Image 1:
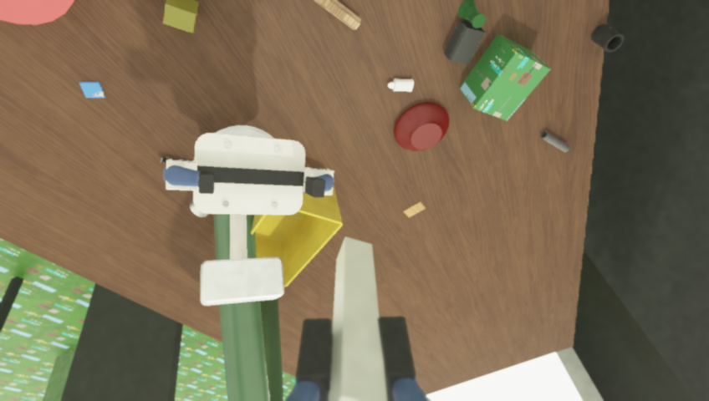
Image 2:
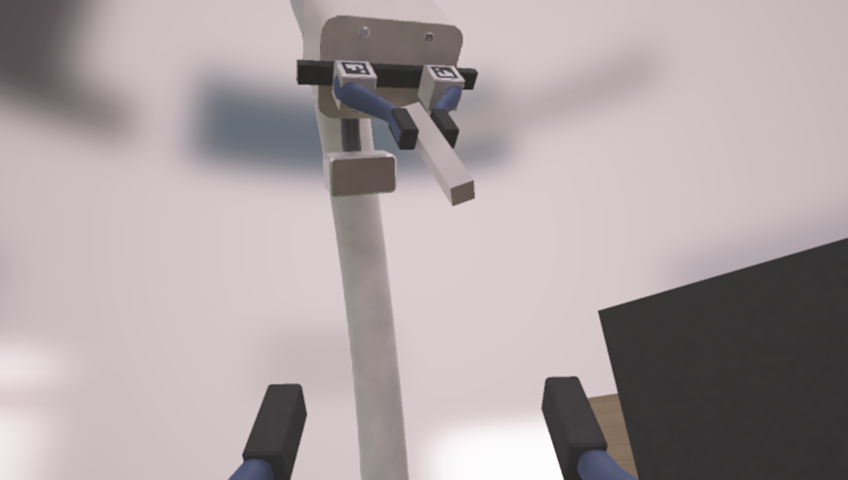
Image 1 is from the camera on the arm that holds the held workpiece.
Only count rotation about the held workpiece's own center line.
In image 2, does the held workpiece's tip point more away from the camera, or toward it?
toward
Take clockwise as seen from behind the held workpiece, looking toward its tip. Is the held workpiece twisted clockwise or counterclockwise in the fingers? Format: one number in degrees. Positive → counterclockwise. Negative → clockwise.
-19.7
